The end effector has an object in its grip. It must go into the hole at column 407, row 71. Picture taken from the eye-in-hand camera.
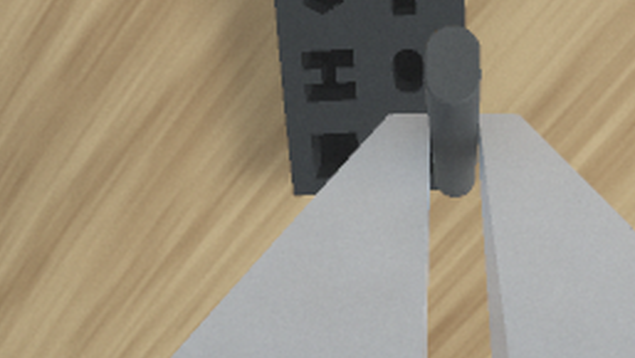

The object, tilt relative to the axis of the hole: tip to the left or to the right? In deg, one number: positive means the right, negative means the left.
1

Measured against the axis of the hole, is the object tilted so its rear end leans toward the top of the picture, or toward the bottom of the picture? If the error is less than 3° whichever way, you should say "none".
Up

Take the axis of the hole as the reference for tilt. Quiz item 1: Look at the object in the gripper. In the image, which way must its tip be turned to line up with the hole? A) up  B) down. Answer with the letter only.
A

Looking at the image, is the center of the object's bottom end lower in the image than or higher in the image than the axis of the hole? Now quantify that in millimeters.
Higher, 1.8 mm
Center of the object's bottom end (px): (455, 168)
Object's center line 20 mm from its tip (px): (454, 133)
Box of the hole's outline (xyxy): [391, 49, 424, 93]
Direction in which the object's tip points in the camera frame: [0.02, 0.33, 0.94]
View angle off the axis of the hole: 12°

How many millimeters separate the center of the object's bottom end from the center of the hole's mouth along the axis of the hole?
Hard to tell from nearly end-on: roughly 72 to 98 mm. A side view would help.
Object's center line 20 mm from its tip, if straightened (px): (457, 208)
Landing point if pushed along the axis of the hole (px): (449, 65)
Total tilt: 35°
